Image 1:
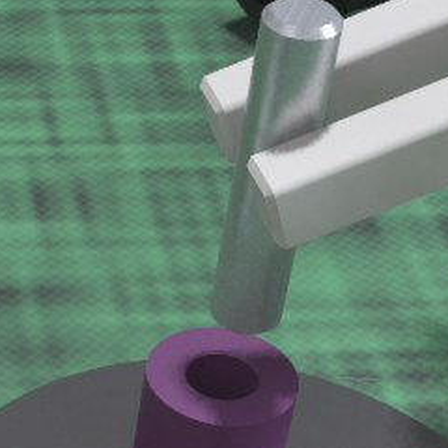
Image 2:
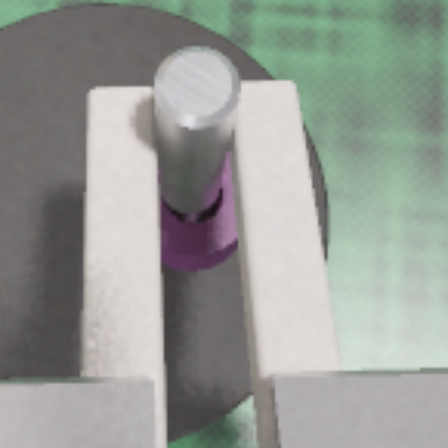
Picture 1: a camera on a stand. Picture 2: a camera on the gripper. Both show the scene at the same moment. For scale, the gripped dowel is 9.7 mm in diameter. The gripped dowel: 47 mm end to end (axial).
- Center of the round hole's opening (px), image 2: (193, 193)
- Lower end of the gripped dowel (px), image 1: (244, 316)
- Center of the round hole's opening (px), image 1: (222, 375)
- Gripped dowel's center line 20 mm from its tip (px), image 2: (192, 150)
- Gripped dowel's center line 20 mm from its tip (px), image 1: (268, 195)
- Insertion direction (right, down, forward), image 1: [-0.01, 0.75, 0.67]
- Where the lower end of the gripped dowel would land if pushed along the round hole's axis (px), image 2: (188, 200)
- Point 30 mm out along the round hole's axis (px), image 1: (255, 198)
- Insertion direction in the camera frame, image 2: [0.05, 0.30, 0.95]
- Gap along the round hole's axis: 11.0 mm
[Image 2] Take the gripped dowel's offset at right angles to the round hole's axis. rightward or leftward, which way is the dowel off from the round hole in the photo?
leftward
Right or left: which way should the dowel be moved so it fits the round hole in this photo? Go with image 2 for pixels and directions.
right
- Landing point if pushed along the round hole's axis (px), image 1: (232, 378)
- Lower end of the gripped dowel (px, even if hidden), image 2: (189, 185)
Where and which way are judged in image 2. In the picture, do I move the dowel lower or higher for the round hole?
Move it higher in the picture.
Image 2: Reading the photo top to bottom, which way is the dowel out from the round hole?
Toward the bottom
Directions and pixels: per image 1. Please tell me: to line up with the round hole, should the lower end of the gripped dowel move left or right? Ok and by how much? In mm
Left, 1.5 mm
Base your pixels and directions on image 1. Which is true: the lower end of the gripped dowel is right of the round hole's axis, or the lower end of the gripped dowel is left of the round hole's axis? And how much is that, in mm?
Right, 1.5 mm
